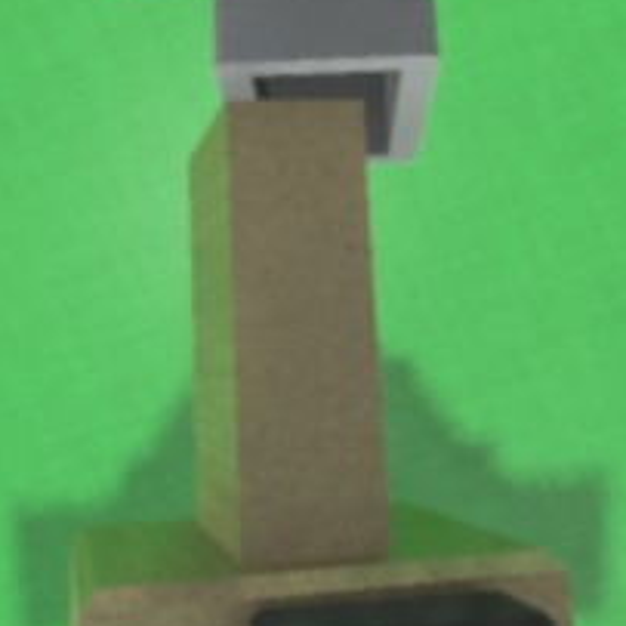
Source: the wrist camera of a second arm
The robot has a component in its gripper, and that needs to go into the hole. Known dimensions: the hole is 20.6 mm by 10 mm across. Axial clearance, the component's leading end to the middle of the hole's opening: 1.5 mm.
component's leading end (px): [266, 133]
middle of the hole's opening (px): [328, 120]
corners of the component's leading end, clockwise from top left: [225, 99], [363, 100], [297, 159], [187, 159]
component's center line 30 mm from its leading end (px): [284, 572]
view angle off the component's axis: 78°
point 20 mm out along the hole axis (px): [339, 394]
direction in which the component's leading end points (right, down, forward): [-0.05, -0.97, 0.22]
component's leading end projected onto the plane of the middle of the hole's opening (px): [265, 114]
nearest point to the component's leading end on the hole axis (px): [329, 139]
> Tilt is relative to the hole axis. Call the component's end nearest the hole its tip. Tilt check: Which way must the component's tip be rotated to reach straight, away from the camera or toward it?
The tip must be rotated 5° away from the camera.
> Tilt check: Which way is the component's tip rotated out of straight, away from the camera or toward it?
The tip is rotated 5° toward the camera.
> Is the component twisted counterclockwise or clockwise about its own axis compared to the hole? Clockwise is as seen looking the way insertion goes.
clockwise
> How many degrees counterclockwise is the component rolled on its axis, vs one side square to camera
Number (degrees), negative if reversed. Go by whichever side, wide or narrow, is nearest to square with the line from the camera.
-11
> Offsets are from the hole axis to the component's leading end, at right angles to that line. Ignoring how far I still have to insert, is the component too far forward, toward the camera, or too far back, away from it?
It's too far forward.
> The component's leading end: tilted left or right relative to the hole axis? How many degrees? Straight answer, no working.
left, 1°
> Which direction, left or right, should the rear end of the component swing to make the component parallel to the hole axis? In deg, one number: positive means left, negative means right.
+1
